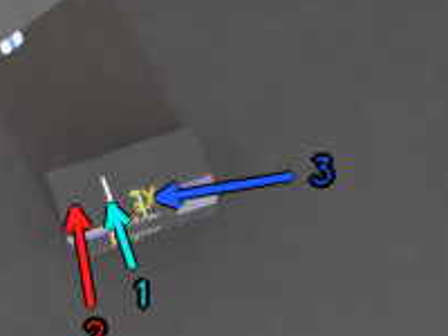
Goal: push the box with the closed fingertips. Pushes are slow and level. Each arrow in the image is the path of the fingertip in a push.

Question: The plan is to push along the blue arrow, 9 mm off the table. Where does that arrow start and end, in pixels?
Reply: From (290, 176) to (158, 198)

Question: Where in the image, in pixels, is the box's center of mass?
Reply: (133, 194)

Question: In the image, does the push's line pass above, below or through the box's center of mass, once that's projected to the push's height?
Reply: Through it

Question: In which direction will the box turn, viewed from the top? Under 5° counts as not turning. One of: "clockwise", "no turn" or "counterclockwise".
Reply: no turn
